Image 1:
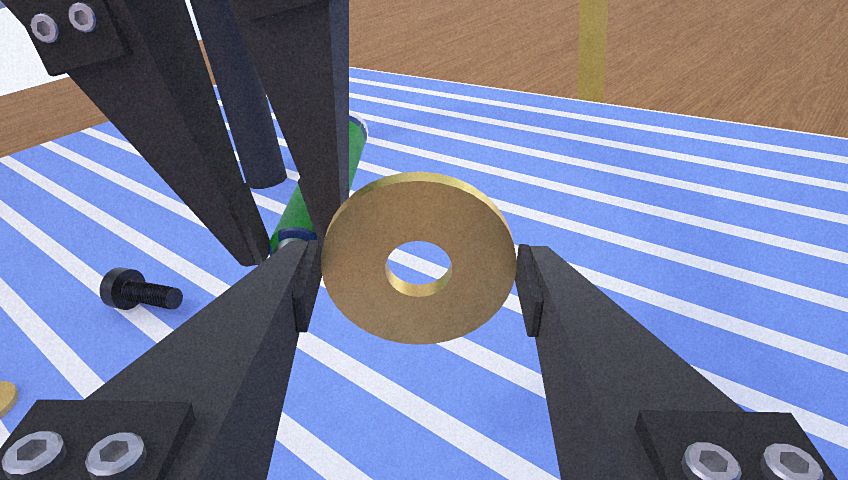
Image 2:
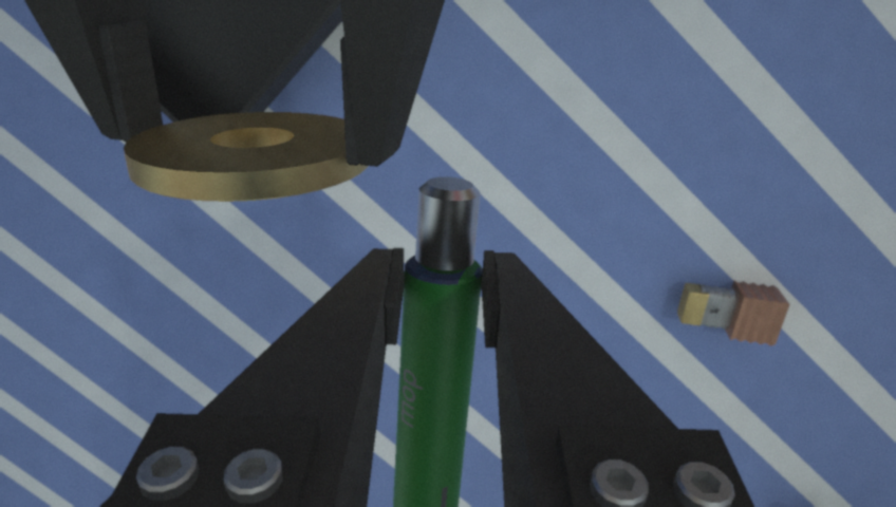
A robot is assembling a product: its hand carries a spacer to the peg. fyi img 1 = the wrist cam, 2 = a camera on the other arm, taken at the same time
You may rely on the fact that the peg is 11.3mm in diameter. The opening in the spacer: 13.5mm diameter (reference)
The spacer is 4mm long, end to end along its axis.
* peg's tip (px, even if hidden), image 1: (281, 294)
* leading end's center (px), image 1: (418, 257)
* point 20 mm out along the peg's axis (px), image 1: (256, 357)
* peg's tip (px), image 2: (450, 183)
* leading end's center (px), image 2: (255, 162)
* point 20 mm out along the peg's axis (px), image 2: (458, 70)
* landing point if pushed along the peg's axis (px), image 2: (256, 178)
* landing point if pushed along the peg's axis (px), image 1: (419, 250)
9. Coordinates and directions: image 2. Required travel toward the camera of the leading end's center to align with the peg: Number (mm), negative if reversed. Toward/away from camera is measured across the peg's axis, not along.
-0.3
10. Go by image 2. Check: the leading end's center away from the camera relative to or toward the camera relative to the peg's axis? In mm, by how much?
0.3 mm toward
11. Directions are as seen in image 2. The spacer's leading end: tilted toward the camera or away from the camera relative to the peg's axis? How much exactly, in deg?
1° away
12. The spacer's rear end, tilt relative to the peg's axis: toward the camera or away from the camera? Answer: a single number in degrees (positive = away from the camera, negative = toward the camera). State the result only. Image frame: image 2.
-1
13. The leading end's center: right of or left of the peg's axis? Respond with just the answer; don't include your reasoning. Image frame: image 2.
left
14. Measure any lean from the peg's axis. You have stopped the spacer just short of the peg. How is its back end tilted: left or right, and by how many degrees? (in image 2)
Left, 3°
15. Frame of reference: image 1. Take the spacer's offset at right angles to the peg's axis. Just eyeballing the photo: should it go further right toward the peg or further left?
It should go further left.
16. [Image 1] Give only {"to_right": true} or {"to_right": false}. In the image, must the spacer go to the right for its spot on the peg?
{"to_right": false}
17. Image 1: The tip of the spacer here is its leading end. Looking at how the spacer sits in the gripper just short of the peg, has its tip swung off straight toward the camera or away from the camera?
Its tip has swung 3° away from the camera.
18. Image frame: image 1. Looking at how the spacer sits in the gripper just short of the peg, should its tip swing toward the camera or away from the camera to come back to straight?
Its tip should swing 3° toward the camera.
